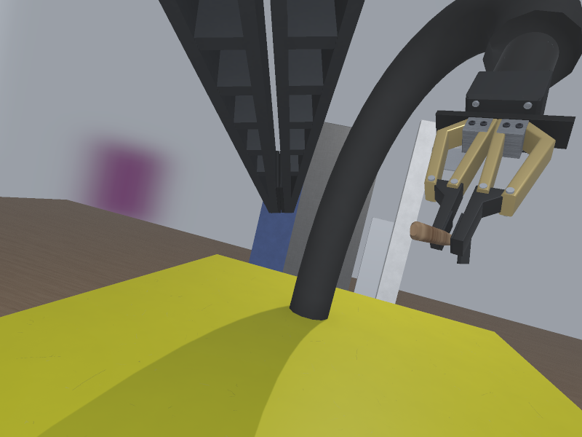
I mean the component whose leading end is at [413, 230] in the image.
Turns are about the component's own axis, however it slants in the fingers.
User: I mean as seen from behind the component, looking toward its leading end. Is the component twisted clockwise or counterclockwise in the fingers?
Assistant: Clockwise
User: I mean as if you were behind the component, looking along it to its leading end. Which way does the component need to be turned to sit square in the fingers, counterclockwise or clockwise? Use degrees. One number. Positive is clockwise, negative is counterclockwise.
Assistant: -9
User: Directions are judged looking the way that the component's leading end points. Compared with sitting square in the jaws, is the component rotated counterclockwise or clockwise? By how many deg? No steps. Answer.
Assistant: Clockwise, 9 deg
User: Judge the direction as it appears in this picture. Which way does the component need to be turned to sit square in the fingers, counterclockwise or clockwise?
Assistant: Clockwise
